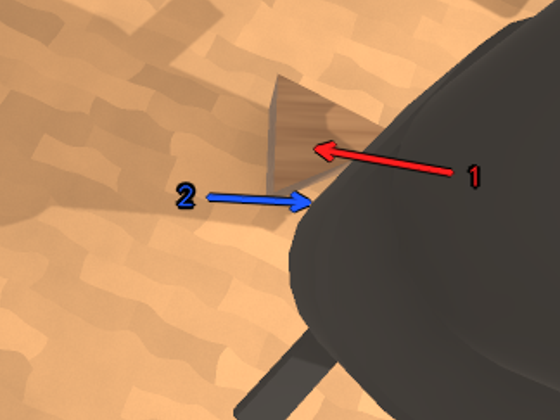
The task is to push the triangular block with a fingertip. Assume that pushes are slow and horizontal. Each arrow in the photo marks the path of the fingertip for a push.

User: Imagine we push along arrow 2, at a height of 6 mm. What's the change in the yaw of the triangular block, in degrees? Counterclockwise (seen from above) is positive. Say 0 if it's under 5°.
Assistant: 60

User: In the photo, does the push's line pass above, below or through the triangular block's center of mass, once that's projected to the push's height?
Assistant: Below it

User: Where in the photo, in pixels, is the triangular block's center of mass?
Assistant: (309, 146)
